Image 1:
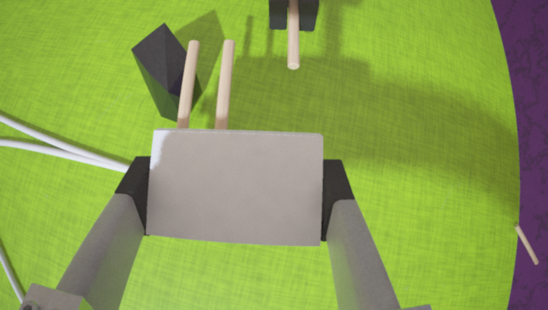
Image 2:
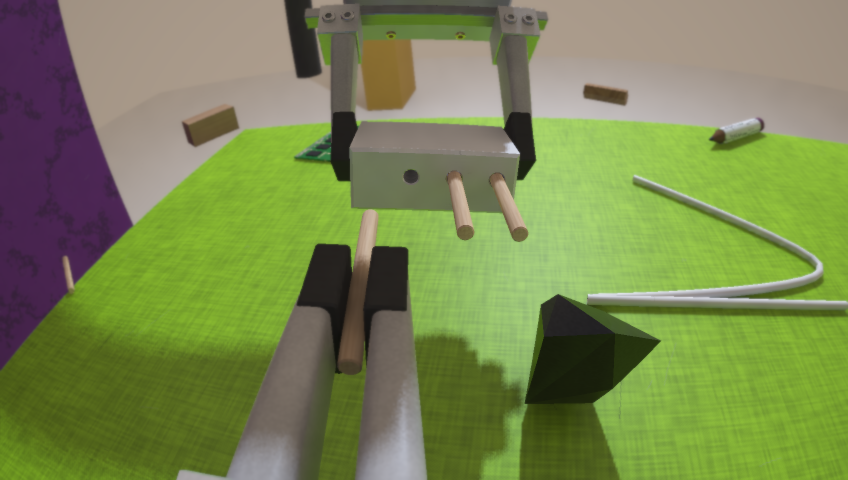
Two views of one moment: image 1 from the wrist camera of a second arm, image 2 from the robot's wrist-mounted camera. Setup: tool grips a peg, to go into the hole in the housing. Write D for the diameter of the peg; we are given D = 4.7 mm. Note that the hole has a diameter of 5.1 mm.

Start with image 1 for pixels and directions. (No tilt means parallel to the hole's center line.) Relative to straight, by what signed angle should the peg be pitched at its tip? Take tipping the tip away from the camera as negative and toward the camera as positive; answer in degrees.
-4°

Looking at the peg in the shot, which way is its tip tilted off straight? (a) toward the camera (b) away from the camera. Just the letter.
a

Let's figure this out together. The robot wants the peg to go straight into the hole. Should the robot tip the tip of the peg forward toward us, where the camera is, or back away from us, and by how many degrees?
Back away from us, 4 degrees.

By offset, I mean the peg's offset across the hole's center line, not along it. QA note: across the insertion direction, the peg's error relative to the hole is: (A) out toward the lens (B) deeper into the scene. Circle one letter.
B

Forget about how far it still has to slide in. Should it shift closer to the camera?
Yes

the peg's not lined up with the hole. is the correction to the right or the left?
to the left

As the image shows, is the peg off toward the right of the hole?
Yes

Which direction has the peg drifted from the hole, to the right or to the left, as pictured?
It has drifted to the right.
